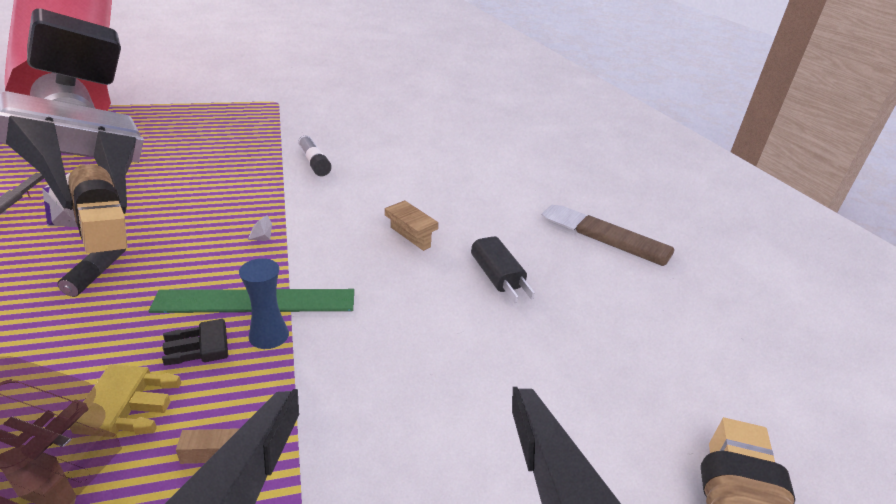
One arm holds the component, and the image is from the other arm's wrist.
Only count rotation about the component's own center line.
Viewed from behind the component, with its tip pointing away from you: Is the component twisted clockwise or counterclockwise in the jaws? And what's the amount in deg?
Clockwise, 13 deg

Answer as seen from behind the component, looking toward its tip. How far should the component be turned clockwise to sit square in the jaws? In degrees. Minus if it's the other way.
-13

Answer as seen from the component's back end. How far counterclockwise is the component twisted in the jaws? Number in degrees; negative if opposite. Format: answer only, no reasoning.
-13

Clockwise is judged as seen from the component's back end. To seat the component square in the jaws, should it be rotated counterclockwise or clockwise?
Counterclockwise
